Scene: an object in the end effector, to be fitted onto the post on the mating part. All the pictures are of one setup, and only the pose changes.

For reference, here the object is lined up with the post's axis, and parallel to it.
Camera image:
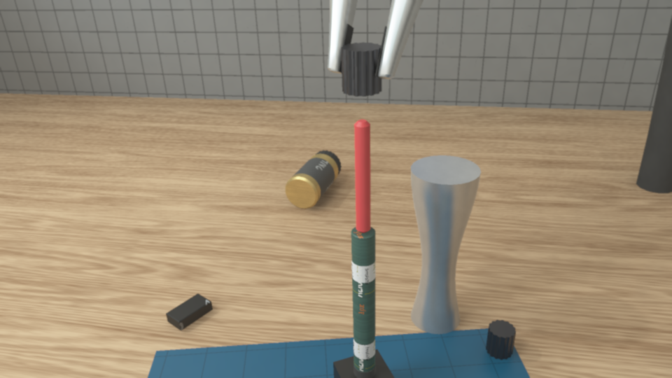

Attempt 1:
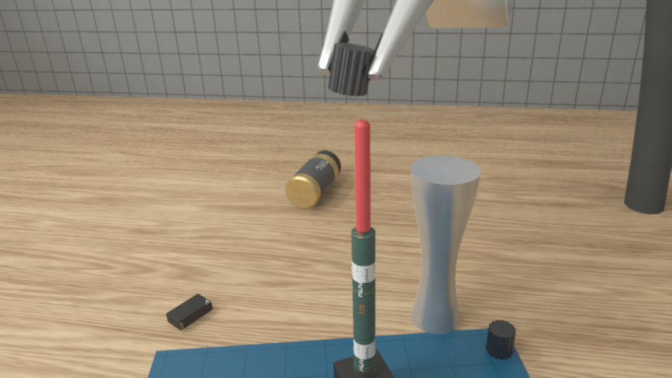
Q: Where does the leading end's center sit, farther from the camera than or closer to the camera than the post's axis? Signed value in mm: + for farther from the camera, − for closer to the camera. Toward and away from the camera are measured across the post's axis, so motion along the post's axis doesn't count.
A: 0.0
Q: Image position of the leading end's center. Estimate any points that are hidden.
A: (347,90)

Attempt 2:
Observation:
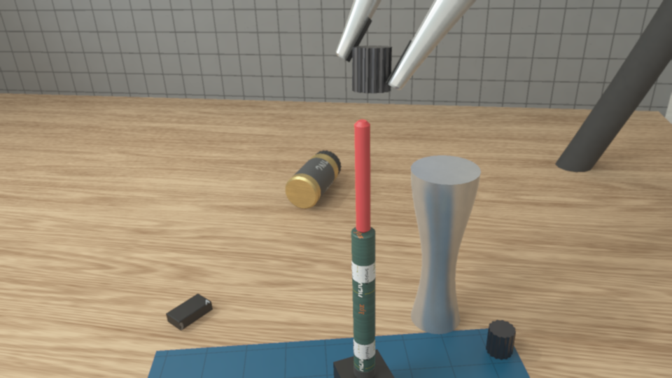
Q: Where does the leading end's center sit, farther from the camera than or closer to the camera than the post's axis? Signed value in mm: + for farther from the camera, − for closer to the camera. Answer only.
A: 5.8
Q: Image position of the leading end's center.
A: (371,90)

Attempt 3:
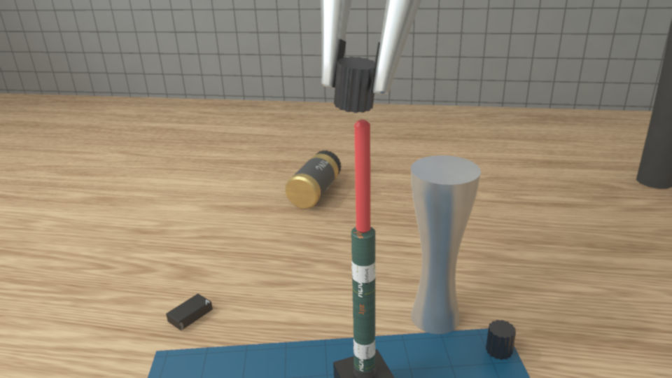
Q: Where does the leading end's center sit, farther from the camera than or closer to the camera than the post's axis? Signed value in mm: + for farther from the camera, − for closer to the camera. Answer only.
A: -2.7
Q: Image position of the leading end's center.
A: (353,105)

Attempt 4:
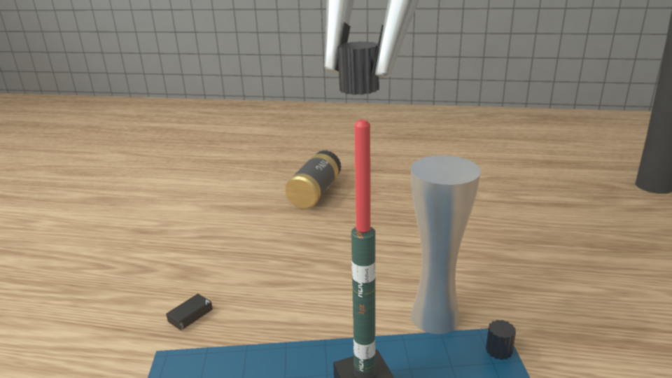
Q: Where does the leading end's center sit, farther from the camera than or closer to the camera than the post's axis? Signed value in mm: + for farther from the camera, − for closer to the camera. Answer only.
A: -1.2
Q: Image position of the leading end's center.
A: (359,89)

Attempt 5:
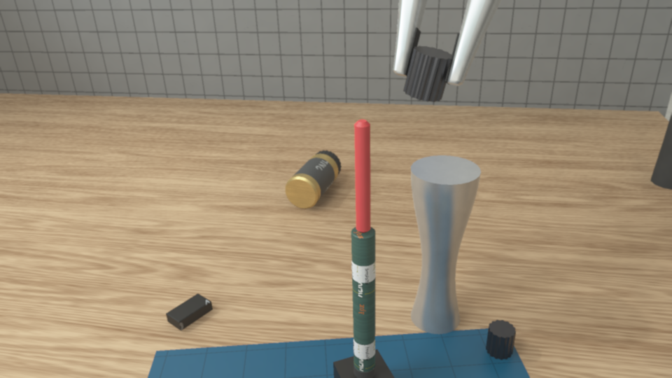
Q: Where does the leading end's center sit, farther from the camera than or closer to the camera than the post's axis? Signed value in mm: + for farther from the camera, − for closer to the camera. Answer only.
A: 4.3
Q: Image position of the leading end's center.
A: (422,94)

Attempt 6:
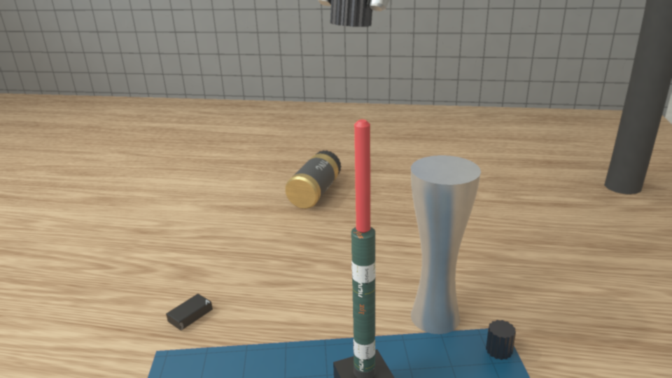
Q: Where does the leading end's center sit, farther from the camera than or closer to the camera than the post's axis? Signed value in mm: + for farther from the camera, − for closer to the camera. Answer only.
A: 2.5
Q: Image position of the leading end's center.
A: (350,24)

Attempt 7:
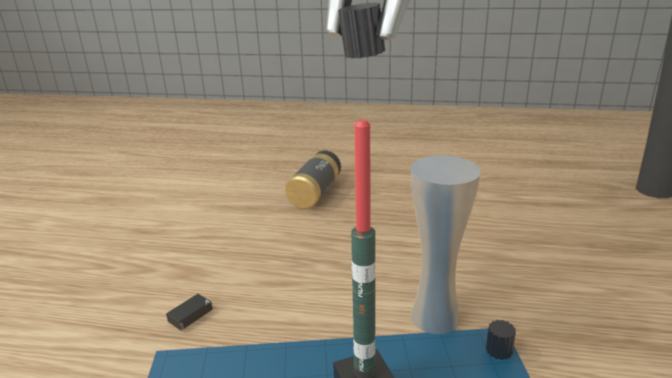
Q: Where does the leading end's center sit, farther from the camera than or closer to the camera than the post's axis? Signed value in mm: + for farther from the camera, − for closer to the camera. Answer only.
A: -0.4
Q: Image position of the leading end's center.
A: (365,53)
